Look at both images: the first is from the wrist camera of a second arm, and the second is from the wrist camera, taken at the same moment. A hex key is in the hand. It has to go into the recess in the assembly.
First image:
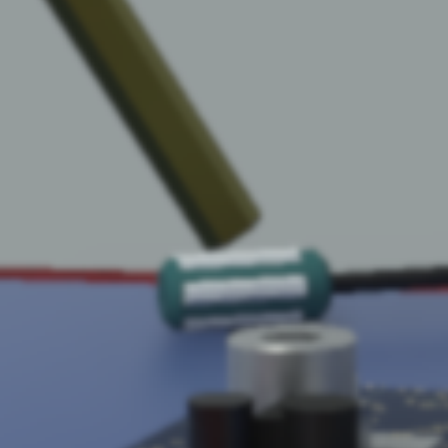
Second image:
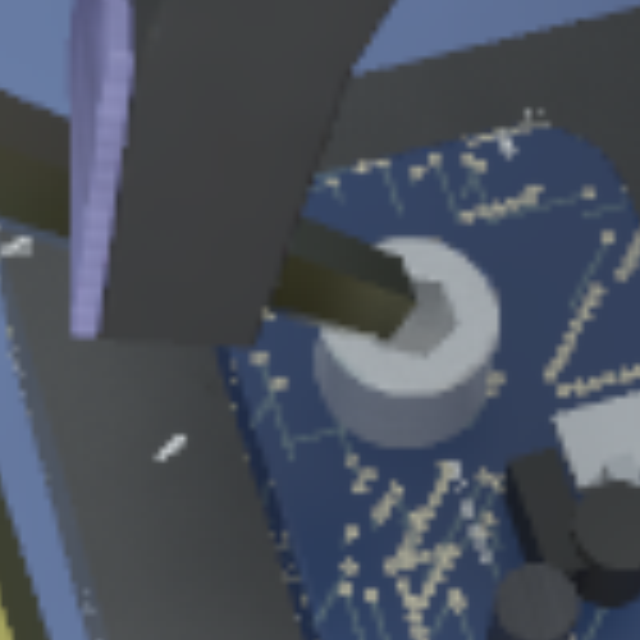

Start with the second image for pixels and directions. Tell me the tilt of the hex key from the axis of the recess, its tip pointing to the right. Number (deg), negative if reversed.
19

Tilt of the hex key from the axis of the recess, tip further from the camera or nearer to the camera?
further

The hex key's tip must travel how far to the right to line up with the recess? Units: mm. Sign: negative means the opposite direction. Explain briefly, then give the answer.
Tip at (374,297), recess at (410,312)
Gap along the axis ≈ 11.7 mm
Pushed straight in, it lands at (368,369)
Its miss has a component of 36.0 px to the left
Scale that way ≈ 12.27 px/mm
Offset = 36.0 / 12.27 = 2.9 mm
So: 2.9

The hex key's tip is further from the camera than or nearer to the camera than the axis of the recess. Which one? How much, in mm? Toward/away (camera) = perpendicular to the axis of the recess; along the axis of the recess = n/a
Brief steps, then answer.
The second image: tip at (374,297), recess at (410,312)
The first image: tip at (236,236), recess at (291,335)
Let g be the gap along the axis, d the offset away from the second image's camera, and s the offset to the right in the second image
s ≈ -2.9 mm
In the second image it looks 0.9 mm out along the axis: 0.49 g + 0.87 d + 0.01 s = 0.9
In the first image it looks 11.2 mm out along the axis: 0.98 g + 0.13 d - 0.12 s = 11.2
Solving: g = 11.8 mm, d = -5.6 mm
So: 5.6 mm nearer
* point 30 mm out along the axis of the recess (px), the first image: (287,65)
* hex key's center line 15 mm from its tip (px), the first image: (162,120)
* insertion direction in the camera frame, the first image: [0.03, 0.97, 0.23]
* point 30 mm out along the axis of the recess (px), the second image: (432,106)
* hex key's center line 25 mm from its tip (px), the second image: (254,253)
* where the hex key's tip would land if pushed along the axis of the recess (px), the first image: (238,340)

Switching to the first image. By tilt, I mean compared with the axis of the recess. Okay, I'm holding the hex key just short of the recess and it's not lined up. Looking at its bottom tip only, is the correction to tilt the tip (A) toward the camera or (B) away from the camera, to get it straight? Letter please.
A

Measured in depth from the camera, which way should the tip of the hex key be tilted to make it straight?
Toward the camera

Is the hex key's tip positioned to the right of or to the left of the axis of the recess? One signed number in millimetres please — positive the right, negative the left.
-6.0

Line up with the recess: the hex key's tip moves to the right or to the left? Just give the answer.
right
